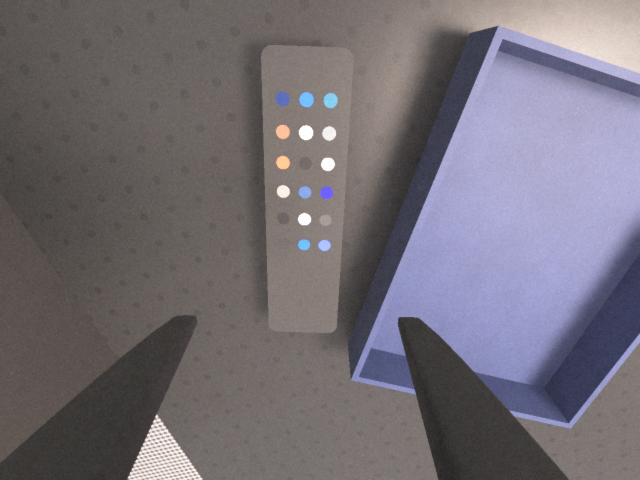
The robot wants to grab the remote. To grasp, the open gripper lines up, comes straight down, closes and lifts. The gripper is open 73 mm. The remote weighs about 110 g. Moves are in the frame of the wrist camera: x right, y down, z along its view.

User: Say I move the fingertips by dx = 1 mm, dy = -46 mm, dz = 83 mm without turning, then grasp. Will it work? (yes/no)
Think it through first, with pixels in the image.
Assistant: Open fingertips: [244, 209] and [369, 210]
Their height above the table: 11 mm
Way in: clear.
The fingers overlap it by 7 mm from their tips.
Width at the pads: 43 mm
Once gripped, the pads press on it head-on.
Weight: about 110 g
Center of mass: [305, 207], 2 mm horizontally from the middle of where it's gripped
The pads can hold that.
Answer: yes
